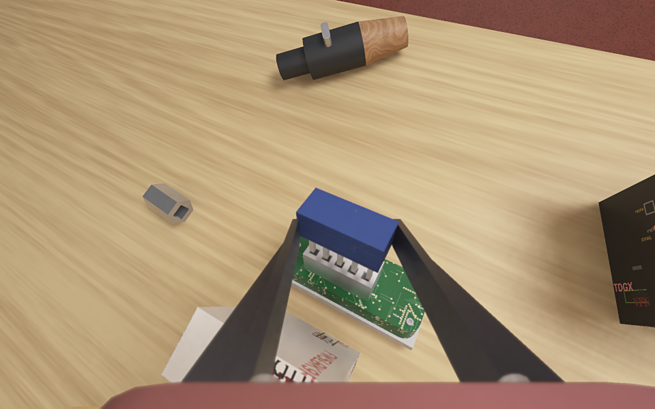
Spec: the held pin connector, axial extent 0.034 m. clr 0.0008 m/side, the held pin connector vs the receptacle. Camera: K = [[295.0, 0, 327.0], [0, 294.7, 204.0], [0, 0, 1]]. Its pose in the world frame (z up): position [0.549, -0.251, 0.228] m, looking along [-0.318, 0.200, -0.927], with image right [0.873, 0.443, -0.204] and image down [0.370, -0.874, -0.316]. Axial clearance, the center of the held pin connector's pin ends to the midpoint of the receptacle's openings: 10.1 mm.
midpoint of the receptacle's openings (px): (343, 257)
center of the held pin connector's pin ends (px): (343, 257)
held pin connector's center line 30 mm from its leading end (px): (346, 222)
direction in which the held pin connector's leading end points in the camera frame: [0.00, 0.65, 0.76]
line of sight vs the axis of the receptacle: 31°
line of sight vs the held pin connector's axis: 30°
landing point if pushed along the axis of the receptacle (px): (342, 266)
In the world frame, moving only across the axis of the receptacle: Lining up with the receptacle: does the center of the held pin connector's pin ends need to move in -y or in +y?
+y
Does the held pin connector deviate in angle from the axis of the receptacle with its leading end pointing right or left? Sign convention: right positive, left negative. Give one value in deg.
0
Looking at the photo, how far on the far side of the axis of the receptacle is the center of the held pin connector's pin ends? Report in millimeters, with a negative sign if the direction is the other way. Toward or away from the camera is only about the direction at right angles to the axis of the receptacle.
-5.6
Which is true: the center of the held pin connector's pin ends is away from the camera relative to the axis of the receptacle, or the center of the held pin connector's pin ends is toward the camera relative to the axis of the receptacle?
toward
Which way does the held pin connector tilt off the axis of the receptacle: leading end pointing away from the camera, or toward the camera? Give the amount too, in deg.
0°
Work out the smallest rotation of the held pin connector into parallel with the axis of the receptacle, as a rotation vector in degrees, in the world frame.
[0, 0, 0]
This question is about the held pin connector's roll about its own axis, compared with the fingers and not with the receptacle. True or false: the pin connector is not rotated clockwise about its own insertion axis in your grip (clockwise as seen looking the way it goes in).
False
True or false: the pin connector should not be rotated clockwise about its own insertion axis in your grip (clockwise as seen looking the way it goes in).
True
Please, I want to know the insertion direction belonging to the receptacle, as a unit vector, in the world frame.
[0.00, -0.42, -0.91]
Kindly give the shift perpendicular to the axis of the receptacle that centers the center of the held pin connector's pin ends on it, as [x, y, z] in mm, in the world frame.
[-2.4, 4.6, -2.1]
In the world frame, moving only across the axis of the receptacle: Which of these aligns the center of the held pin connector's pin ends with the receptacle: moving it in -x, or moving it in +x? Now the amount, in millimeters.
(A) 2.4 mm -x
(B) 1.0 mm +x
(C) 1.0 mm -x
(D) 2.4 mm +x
A
